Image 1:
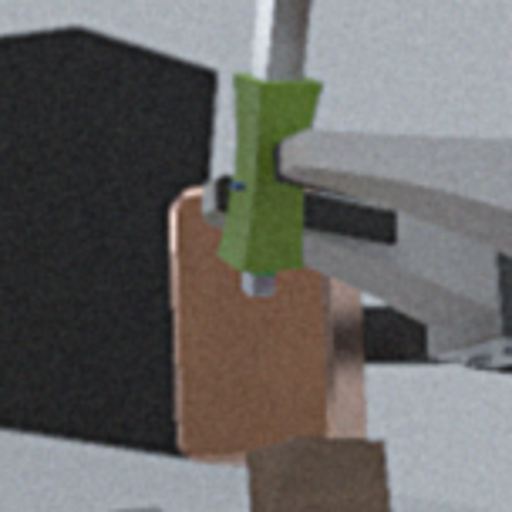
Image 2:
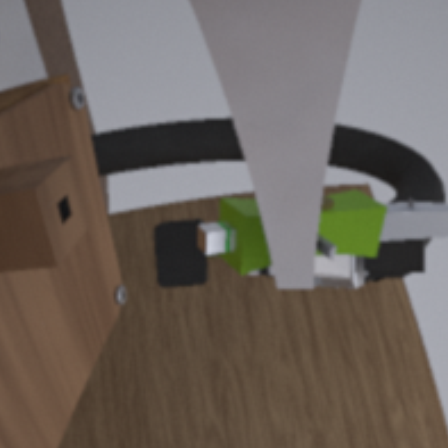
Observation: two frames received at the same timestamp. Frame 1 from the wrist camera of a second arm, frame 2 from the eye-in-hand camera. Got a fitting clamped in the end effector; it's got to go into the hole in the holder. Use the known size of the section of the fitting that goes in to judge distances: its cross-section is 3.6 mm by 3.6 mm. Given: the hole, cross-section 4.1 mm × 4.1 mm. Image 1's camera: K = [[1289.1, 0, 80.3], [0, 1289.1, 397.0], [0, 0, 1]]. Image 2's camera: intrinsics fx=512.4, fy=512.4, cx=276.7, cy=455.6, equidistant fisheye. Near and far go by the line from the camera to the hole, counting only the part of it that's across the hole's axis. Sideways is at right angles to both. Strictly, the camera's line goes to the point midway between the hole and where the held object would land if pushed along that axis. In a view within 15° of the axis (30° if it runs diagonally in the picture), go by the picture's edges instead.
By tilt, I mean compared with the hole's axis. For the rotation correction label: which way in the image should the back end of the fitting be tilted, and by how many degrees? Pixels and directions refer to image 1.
Left, 9°
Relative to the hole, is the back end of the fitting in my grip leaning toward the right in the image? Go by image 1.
Yes
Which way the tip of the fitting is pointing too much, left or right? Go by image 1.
It points too much to the left.
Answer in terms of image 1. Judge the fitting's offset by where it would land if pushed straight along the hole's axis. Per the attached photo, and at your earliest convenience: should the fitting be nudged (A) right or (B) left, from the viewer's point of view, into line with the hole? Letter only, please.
A
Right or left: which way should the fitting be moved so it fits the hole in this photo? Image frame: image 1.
right
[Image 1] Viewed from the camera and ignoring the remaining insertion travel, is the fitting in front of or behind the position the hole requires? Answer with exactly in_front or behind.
behind
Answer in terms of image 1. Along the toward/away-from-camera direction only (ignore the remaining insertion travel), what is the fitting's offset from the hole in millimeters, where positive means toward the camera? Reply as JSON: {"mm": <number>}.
{"mm": -1.8}
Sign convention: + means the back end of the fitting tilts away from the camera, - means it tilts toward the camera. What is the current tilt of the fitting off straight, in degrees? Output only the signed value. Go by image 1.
-34
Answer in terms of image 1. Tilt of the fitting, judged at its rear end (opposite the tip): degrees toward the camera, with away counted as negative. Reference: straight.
34°
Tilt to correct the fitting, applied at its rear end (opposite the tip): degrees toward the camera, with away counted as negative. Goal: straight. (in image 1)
-34°
